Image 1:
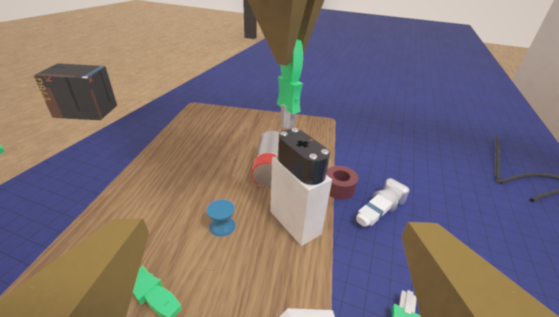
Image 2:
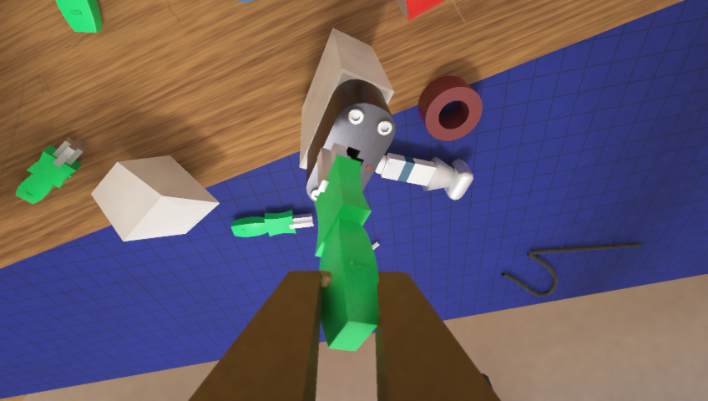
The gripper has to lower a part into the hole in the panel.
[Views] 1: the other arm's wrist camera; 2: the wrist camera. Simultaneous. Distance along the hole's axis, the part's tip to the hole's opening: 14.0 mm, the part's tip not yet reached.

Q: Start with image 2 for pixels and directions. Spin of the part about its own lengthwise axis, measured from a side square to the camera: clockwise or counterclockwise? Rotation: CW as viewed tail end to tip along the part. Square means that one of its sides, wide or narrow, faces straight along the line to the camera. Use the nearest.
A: Clockwise
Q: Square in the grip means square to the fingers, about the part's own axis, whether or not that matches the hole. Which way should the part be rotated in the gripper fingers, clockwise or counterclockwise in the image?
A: Counterclockwise
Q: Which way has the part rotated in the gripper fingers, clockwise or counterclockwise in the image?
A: Clockwise
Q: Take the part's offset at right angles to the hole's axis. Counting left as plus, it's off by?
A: 4.6 mm
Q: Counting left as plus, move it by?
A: -4.6 mm
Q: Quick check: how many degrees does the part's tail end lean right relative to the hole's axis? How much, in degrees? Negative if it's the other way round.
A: 0.0
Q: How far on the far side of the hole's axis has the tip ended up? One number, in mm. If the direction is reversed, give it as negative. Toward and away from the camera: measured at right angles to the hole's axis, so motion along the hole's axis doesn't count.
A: -11.4
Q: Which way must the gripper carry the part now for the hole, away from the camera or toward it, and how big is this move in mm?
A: Away from the camera, 11.4 mm.
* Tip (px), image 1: (287, 125)
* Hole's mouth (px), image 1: (302, 143)
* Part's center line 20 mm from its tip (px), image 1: (288, 99)
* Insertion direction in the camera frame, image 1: [-0.04, 0.81, 0.58]
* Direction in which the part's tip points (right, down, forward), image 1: [-0.04, 0.81, 0.58]
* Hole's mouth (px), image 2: (348, 160)
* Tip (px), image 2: (333, 156)
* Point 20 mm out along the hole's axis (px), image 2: (353, 195)
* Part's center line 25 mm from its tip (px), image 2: (339, 209)
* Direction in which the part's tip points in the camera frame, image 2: [-0.10, -0.64, 0.76]
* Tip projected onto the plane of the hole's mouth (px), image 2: (331, 134)
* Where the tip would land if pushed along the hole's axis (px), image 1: (286, 142)
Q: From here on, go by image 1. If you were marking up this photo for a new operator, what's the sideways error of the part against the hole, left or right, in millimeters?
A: Left, 12.3 mm
